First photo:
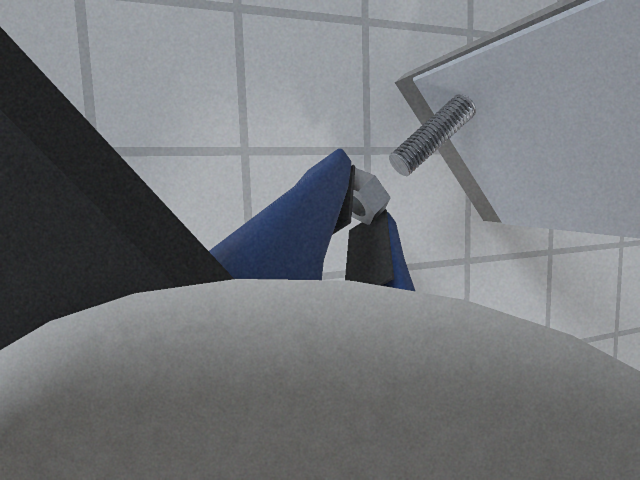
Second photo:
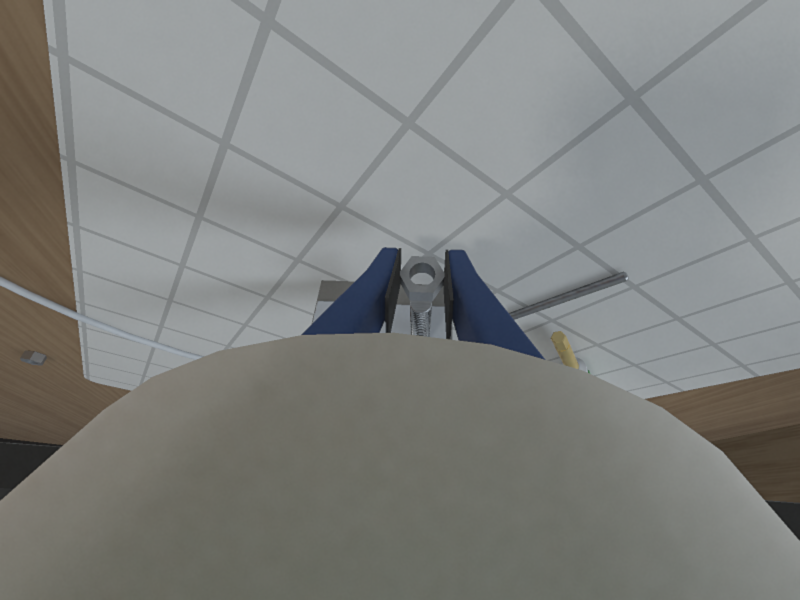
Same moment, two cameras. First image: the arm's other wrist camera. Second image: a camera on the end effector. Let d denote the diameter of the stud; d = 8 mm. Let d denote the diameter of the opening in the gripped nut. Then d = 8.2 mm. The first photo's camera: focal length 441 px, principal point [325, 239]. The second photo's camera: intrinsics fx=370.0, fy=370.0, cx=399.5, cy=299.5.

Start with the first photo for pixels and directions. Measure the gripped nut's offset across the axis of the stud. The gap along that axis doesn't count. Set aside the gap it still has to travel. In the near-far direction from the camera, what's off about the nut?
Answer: It's too far from the camera.
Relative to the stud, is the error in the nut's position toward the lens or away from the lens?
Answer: Away from the lens
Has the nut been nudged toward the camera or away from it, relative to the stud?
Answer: Away from it
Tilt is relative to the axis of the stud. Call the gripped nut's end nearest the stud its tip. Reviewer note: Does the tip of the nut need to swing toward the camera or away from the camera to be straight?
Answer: The tip needs to swing 7.9° toward the camera.
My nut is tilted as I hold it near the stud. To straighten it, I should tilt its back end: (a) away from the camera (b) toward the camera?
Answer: a
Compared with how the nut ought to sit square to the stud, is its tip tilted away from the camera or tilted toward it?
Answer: Away from the camera
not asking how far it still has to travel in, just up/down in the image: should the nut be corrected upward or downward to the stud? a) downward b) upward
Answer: a
